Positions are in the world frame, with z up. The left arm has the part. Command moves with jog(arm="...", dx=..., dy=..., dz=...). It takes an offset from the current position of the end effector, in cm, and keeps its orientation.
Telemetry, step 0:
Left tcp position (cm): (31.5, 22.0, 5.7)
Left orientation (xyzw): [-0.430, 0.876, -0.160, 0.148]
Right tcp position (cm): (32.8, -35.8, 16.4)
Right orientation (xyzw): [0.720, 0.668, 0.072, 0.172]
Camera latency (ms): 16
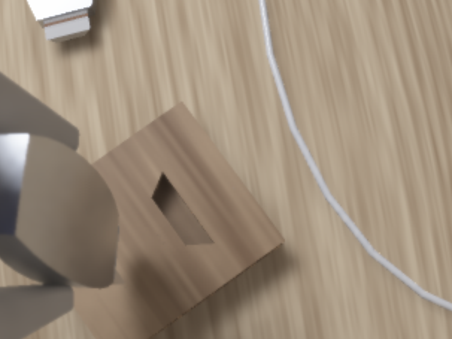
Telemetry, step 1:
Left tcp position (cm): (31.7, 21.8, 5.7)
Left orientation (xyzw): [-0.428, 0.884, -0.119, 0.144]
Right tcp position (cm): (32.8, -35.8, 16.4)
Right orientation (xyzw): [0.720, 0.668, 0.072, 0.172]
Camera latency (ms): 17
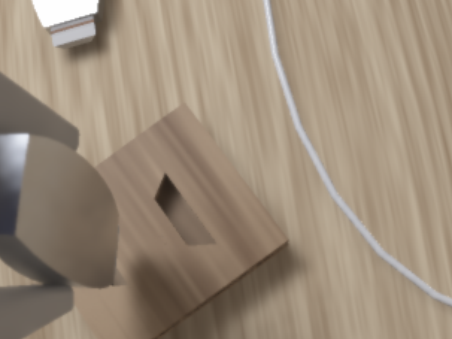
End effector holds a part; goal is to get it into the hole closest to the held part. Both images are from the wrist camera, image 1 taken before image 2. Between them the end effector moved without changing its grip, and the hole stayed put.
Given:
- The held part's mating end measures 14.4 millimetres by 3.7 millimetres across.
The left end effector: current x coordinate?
31.7
